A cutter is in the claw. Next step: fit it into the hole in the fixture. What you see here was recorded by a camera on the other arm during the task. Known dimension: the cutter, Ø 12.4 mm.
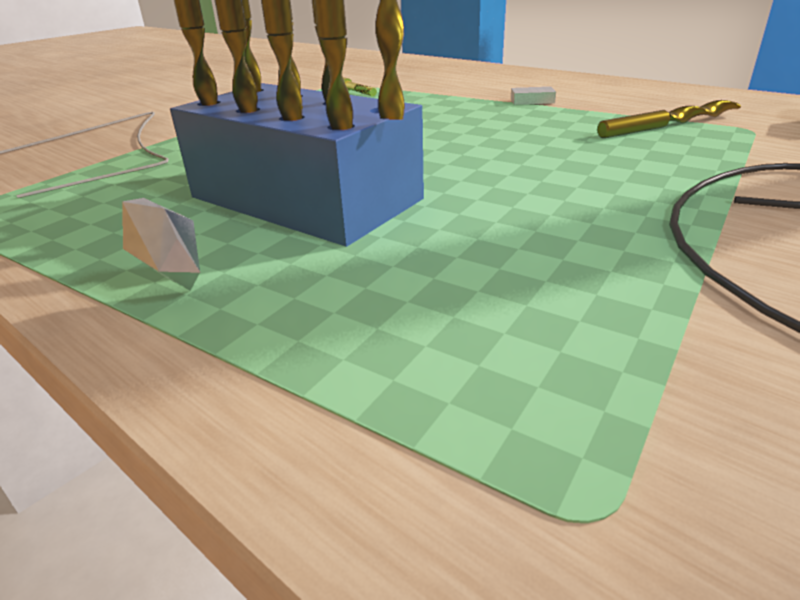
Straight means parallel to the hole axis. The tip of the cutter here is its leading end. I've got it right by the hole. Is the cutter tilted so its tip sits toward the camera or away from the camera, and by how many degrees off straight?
Tip toward the camera, 9°
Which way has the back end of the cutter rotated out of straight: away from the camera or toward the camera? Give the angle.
Away from the camera, 9°
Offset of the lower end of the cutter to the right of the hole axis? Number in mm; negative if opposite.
4.0
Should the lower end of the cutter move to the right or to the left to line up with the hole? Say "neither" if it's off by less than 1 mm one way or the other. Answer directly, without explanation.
Left
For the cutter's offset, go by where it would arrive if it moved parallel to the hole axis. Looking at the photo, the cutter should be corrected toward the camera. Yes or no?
No
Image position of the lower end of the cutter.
x=391, y=119
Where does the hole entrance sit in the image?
x=382, y=110
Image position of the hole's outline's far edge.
x=382, y=107
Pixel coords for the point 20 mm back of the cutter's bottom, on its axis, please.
x=390, y=71
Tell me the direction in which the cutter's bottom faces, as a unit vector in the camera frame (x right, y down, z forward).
[0.02, 0.92, 0.40]
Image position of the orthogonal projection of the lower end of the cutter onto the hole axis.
x=382, y=105
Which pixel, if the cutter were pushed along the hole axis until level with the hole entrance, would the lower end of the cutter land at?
x=391, y=124
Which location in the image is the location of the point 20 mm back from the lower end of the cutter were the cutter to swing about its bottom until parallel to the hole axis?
x=389, y=72
